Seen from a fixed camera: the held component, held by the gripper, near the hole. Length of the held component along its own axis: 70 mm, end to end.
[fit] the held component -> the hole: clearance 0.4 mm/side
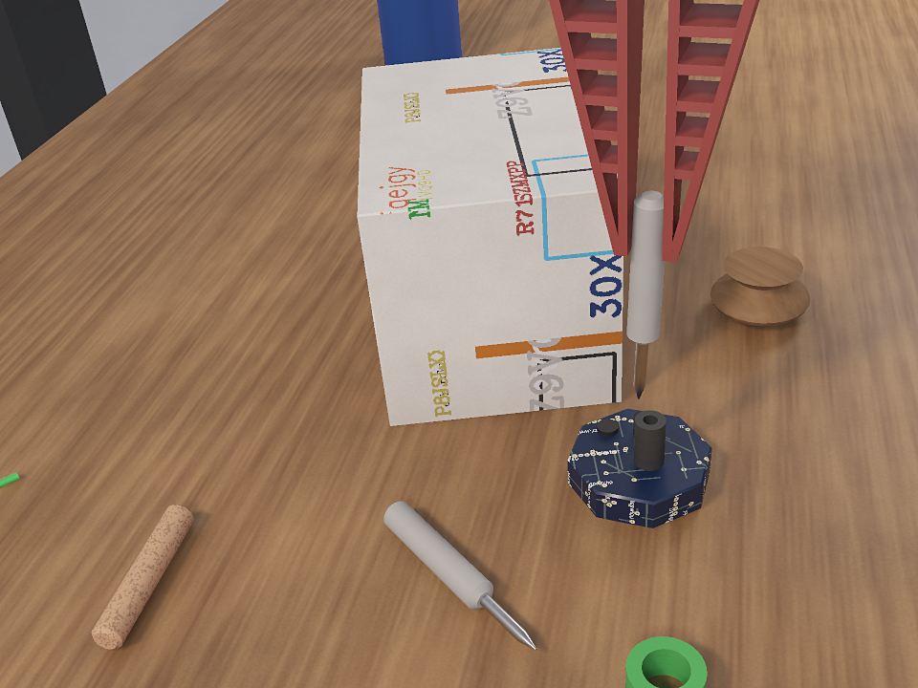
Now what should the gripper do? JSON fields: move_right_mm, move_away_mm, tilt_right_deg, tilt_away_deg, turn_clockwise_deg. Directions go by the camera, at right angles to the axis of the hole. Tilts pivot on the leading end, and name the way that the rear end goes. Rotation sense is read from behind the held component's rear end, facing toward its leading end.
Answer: {"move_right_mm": 3.7, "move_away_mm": -3.8, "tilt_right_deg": -2, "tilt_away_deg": 0, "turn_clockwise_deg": 0}
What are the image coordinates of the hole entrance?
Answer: [650, 420]
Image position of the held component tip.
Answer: [638, 398]
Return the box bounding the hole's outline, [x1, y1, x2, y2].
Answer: [642, 415, 657, 424]
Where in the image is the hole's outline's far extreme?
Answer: [650, 415]
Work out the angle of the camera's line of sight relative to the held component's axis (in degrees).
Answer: 51 degrees
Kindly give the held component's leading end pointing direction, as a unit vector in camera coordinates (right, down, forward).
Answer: [0.05, 0.81, 0.59]
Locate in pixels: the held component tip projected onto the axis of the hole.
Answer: [650, 407]
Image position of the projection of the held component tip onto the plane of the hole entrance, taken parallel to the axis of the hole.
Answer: [638, 411]
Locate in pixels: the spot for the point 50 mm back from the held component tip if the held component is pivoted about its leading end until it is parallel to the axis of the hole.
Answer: [642, 258]
